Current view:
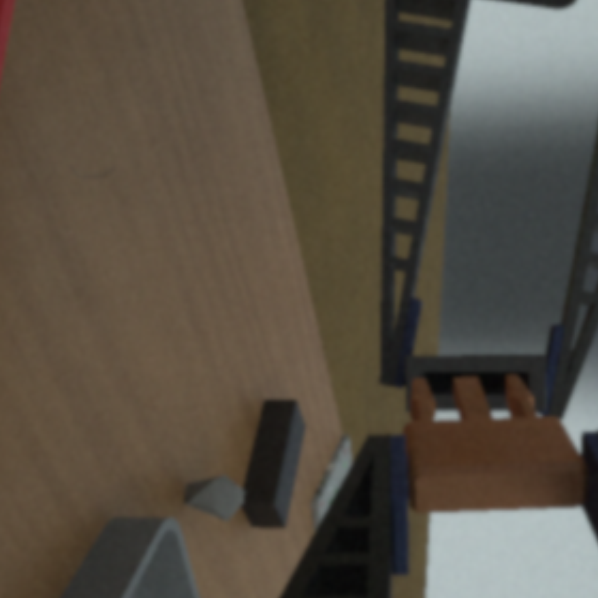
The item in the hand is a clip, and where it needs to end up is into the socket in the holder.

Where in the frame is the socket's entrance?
(475, 383)
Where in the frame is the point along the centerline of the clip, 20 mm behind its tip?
(478, 427)
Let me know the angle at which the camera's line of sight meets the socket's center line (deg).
1.9
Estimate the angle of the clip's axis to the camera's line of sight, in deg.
20.8
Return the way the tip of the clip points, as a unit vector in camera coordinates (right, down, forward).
[-0.04, -0.30, 0.95]
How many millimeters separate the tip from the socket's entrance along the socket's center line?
Unclear from nearly end-on: roughly 8 to 27 mm. A look from the side would settle it.
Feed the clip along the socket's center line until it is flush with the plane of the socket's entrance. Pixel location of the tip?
(465, 383)
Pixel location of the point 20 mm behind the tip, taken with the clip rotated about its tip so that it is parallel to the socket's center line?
(465, 391)
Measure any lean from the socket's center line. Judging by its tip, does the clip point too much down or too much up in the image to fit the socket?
up
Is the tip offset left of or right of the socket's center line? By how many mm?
2 mm left
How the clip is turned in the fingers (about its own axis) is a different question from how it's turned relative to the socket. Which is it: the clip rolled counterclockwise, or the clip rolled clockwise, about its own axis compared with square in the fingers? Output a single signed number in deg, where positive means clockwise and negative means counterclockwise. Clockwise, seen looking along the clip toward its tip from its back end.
0.0
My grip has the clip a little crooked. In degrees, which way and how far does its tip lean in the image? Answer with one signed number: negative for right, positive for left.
6.6°
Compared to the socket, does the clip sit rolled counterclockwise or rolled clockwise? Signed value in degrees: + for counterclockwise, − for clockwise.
0.3
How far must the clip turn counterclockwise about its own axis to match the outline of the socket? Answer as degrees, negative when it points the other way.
-0.3
